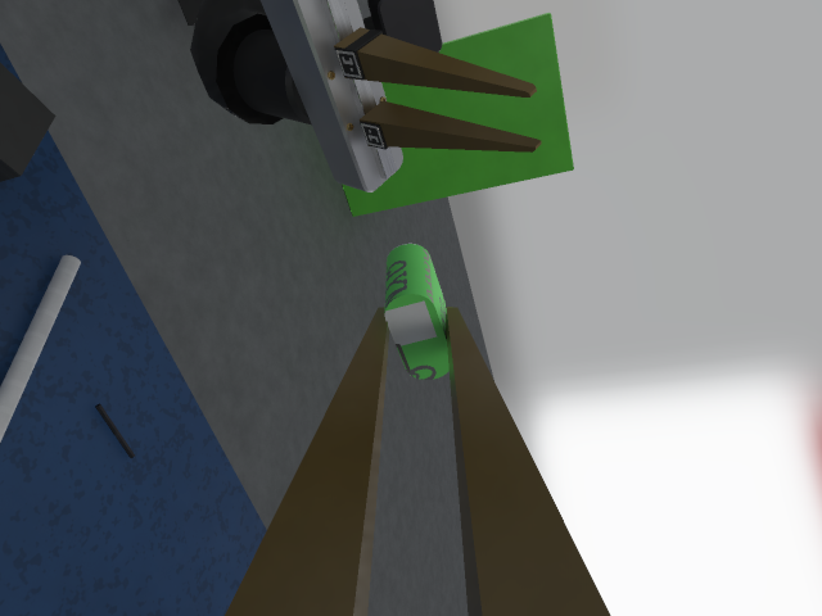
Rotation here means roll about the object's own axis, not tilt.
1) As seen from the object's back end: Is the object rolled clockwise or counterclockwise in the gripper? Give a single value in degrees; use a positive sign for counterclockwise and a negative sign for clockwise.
16.5
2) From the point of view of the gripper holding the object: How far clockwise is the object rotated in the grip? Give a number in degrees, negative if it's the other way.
-16.5
